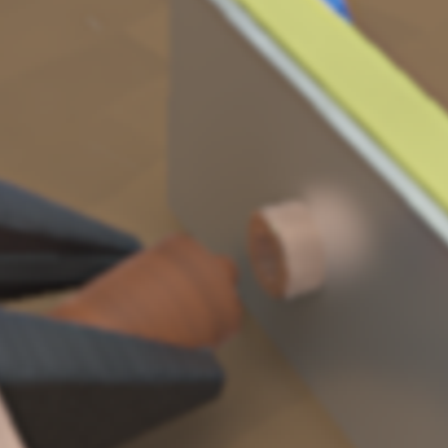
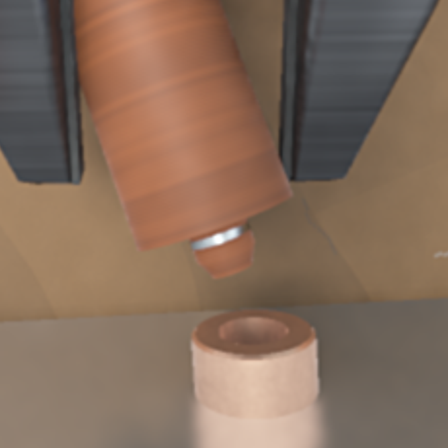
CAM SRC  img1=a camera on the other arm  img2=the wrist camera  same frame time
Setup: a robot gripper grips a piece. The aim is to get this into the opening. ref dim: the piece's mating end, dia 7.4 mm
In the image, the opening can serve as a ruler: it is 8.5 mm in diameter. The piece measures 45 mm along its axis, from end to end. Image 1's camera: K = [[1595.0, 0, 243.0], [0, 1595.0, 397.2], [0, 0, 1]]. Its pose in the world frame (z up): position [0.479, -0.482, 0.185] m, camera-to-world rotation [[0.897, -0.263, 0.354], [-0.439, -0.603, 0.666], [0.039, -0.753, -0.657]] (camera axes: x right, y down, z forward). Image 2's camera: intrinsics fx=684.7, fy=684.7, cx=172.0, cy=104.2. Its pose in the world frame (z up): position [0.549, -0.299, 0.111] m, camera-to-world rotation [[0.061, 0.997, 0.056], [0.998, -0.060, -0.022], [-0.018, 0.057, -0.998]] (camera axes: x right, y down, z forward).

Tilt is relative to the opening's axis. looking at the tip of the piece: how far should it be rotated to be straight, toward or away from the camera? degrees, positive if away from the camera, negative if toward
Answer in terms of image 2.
+8°
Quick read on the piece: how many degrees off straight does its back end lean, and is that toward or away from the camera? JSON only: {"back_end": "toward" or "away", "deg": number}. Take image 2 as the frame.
{"back_end": "away", "deg": 8}
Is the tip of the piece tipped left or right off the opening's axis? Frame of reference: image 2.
right
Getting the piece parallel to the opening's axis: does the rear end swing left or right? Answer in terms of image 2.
right
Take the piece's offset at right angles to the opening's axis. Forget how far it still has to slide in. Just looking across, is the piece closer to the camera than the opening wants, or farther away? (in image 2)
closer
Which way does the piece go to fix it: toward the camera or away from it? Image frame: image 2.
Away from the camera, 1.3 mm.
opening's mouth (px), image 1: (266, 255)
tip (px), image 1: (229, 267)
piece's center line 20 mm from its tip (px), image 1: (135, 330)
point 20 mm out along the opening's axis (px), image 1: (155, 284)
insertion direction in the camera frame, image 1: [0.90, -0.26, 0.35]
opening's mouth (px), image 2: (252, 330)
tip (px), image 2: (232, 270)
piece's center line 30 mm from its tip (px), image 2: (148, 37)
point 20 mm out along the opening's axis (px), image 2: (243, 167)
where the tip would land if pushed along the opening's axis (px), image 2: (236, 335)
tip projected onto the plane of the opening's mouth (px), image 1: (272, 256)
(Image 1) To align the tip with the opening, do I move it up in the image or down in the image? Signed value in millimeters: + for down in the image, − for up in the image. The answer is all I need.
-0.4
